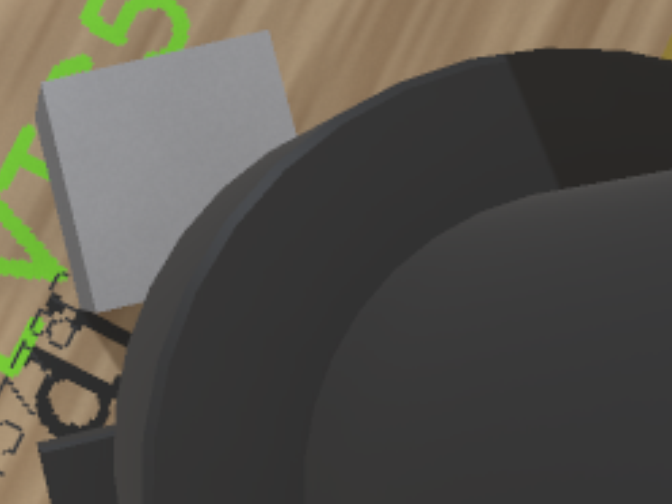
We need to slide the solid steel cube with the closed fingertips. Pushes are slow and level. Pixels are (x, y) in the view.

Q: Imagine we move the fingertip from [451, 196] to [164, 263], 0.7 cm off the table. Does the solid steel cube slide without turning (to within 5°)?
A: No.
